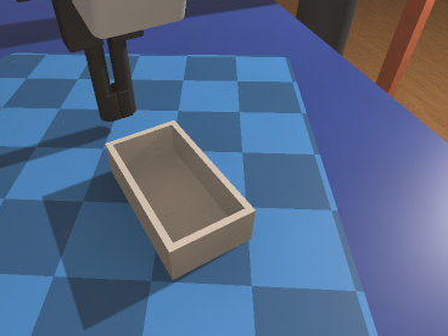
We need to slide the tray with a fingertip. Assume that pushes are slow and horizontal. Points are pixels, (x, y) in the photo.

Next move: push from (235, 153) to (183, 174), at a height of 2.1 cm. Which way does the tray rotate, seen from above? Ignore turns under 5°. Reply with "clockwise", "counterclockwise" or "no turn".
no turn
